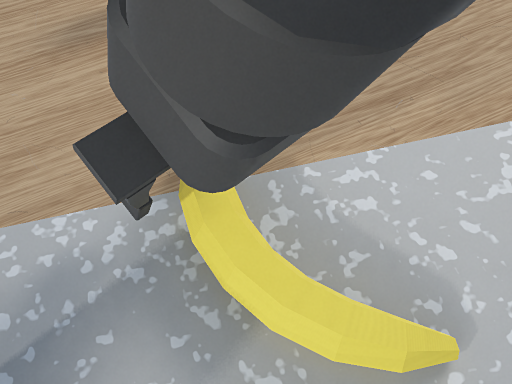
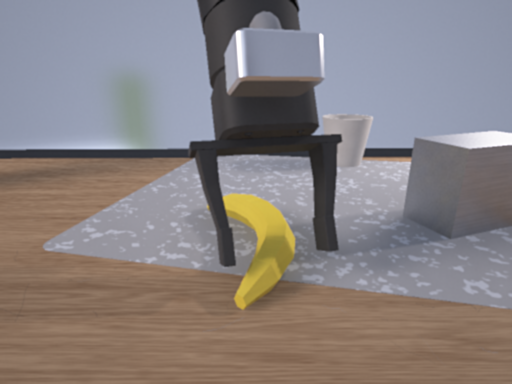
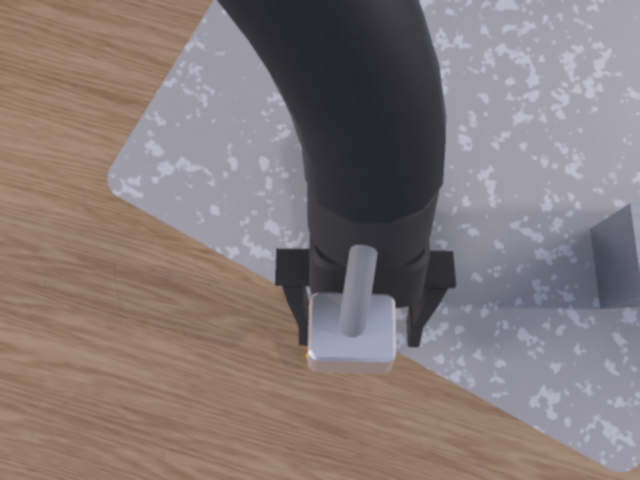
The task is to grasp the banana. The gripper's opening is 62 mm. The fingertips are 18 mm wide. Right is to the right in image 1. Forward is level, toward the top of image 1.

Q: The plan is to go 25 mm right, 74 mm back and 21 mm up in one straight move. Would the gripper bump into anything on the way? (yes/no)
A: no
